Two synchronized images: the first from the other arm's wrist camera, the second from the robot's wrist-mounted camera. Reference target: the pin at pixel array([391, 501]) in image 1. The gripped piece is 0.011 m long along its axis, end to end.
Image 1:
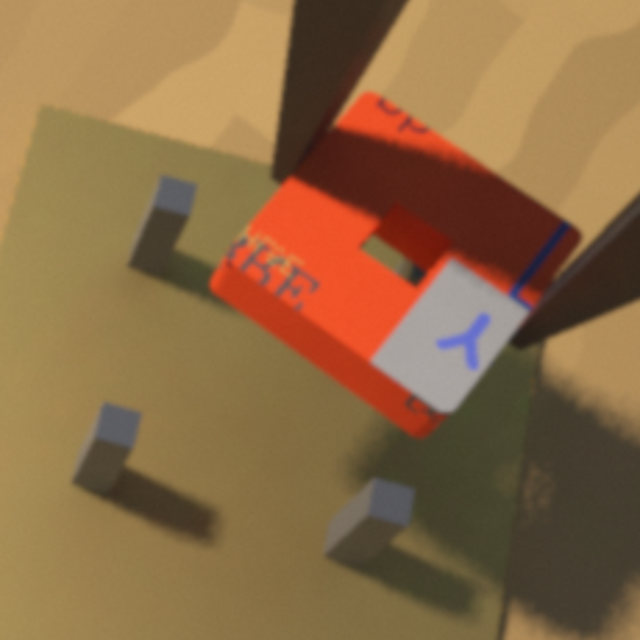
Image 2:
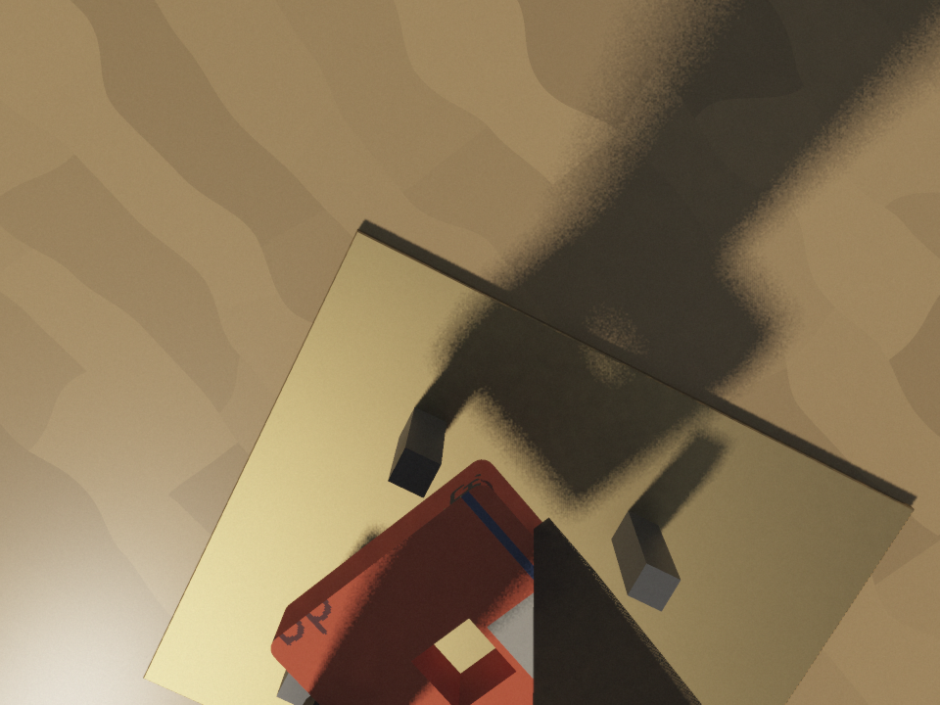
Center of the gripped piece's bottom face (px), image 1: (382, 276)
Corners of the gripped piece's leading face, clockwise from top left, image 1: (345, 123), (556, 265), (421, 443), (205, 287)
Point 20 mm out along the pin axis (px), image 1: (438, 459)
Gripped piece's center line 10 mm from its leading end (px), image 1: (404, 246)
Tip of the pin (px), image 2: (654, 587)
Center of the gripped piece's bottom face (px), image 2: (465, 629)
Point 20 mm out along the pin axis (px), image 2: (675, 648)
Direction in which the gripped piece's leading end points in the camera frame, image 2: [0.02, -0.24, 0.97]
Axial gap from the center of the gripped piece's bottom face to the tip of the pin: 18 mm
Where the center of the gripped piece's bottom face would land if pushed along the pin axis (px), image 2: (467, 575)
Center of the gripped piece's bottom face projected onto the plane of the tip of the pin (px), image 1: (344, 325)
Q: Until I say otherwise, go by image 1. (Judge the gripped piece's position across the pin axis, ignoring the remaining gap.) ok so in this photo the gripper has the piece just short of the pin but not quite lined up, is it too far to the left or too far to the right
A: too far to the left
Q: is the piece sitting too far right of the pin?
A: no
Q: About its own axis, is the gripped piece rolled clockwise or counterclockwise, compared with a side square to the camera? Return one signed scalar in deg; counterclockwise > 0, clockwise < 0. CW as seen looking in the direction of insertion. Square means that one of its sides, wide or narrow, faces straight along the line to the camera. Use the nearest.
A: -1
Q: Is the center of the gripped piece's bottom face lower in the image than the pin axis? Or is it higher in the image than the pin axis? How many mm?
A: 32 mm higher
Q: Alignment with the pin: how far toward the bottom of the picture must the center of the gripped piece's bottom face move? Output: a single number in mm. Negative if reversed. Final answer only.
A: 32
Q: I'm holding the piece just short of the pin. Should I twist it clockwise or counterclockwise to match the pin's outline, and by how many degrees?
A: Counterclockwise, 24 degrees.
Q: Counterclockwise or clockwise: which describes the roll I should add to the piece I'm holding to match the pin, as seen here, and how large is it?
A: Counterclockwise, 24°.
